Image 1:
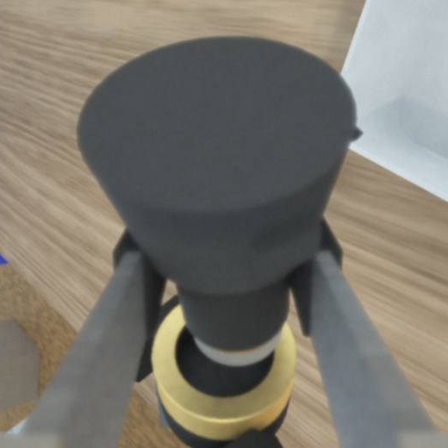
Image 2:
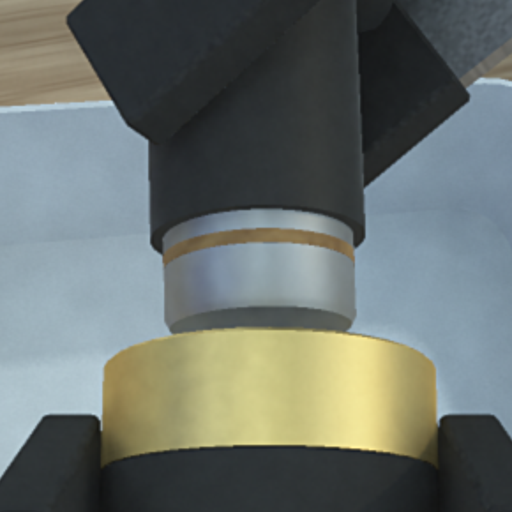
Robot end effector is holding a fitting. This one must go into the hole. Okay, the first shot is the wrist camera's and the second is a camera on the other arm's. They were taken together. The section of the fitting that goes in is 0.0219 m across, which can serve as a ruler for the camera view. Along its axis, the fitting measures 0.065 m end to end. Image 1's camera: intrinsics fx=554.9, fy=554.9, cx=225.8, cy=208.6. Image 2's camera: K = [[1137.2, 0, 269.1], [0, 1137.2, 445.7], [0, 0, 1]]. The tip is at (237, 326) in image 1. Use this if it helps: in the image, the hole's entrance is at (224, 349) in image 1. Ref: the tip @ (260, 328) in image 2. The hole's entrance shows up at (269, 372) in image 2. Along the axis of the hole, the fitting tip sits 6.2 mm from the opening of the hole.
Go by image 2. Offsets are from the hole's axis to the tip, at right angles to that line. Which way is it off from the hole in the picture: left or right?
Left

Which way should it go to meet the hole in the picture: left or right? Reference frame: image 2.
Right

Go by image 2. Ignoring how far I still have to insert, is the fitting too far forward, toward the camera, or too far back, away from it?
It's too far back.

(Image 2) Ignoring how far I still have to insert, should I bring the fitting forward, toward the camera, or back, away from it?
I should bring it forward.

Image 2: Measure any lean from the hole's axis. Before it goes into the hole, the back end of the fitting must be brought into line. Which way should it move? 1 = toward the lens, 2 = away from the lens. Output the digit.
2

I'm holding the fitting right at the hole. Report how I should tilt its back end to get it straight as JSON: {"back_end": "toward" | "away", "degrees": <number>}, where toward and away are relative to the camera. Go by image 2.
{"back_end": "away", "degrees": 3}

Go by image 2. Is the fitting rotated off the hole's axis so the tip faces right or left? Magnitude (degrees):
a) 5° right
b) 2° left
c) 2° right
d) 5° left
c
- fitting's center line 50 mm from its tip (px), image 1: (222, 179)
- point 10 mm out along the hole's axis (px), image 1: (224, 328)
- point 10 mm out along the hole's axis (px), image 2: (269, 284)
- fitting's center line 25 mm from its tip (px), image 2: (254, 118)
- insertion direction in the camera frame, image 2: [0.00, 0.98, -0.18]
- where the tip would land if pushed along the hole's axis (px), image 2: (260, 381)
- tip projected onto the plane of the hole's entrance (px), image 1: (237, 338)
